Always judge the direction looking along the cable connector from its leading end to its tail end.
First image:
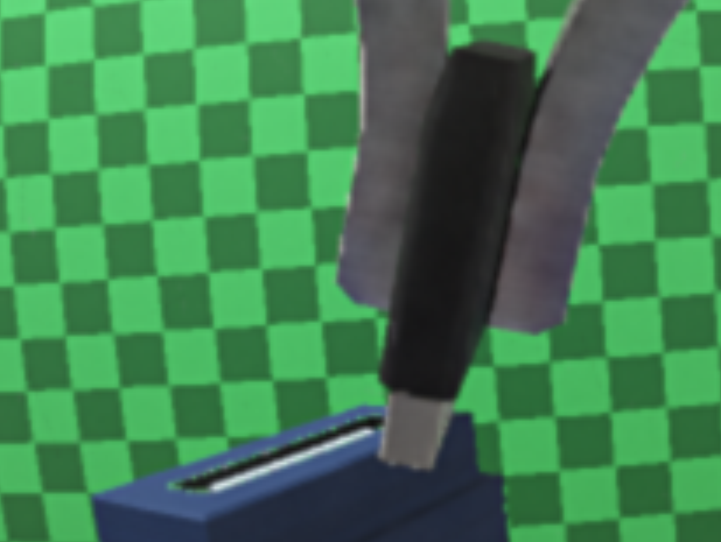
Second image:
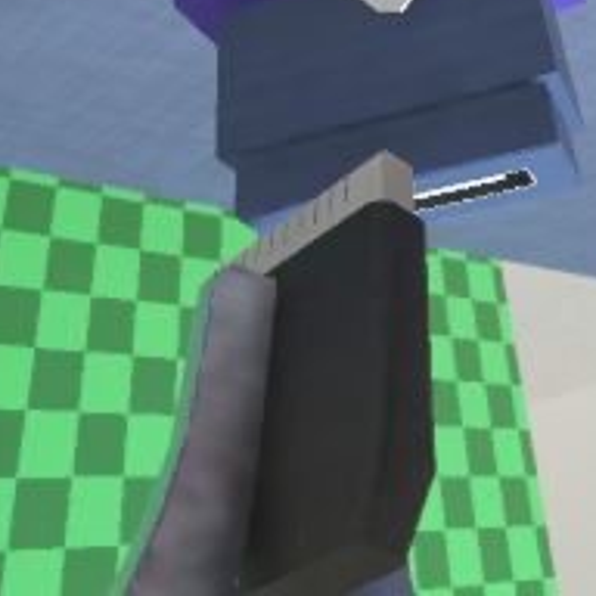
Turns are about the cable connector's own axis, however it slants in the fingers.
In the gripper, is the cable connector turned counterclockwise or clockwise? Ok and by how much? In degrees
Counterclockwise, 9 degrees
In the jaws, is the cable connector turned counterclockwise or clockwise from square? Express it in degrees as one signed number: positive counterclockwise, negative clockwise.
9
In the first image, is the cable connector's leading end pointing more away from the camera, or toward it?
Away
